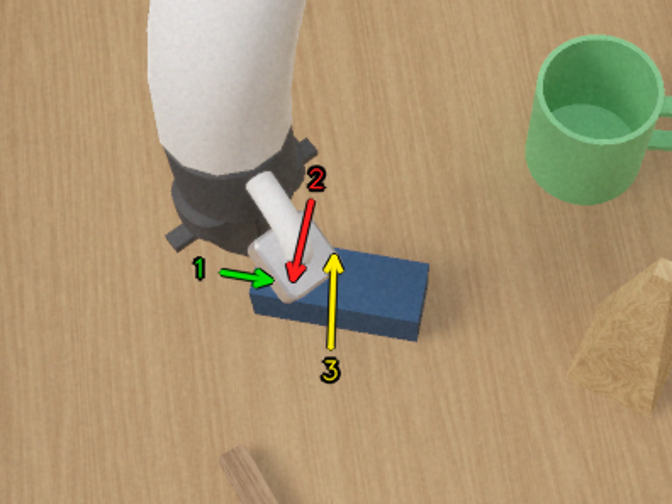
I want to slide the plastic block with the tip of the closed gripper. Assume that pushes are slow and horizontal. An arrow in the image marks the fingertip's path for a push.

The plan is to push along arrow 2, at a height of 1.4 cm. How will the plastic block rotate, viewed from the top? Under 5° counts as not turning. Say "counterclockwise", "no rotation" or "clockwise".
counterclockwise

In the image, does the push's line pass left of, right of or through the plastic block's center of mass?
Left of it

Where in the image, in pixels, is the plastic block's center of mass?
[340, 289]

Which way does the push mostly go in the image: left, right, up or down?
down
